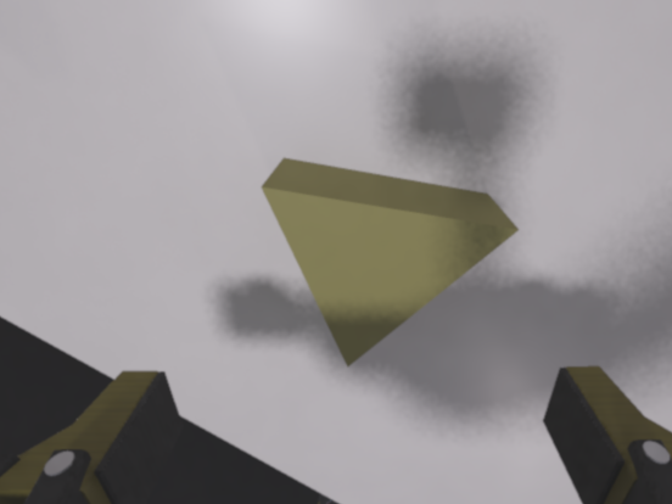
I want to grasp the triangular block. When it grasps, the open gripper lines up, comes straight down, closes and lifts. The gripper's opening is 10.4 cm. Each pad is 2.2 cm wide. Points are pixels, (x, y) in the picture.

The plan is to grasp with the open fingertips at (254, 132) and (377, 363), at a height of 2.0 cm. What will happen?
It's held firmly, and lifts cleanly.
